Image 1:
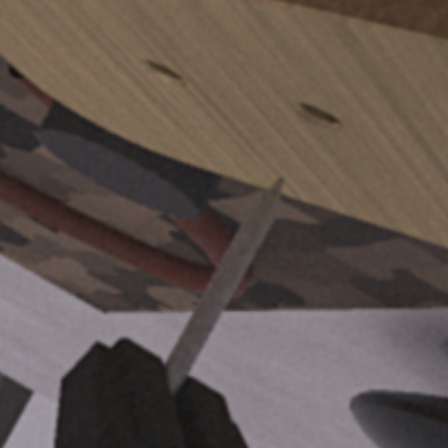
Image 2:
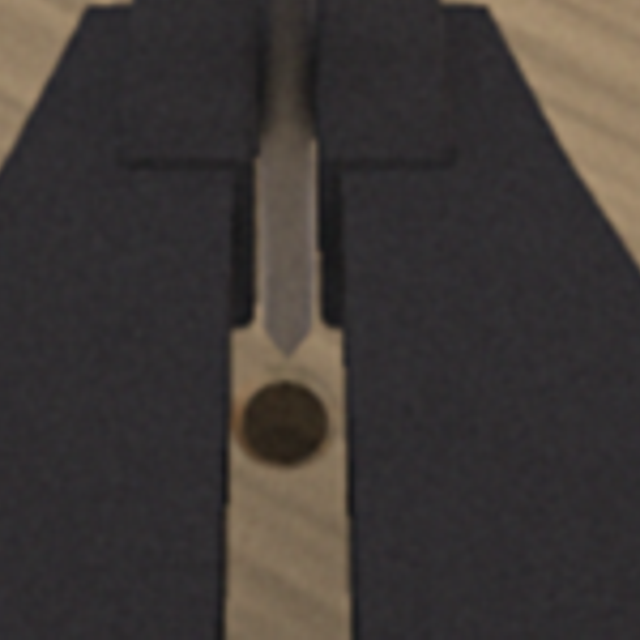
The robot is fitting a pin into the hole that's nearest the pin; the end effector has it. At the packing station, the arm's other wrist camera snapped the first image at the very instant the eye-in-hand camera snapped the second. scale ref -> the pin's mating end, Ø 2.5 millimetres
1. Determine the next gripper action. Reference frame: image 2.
It's lined up and straight, so guide it straight in.
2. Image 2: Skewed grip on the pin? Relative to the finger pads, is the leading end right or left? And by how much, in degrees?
0 degrees
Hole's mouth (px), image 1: (317, 117)
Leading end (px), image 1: (282, 177)
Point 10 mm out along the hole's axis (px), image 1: (269, 204)
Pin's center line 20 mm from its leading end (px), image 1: (185, 352)
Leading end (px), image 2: (287, 356)
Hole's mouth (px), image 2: (285, 417)
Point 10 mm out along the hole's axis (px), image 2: (285, 329)
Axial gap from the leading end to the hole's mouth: 7 mm
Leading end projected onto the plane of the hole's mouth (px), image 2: (287, 416)
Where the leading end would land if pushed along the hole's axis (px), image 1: (316, 116)
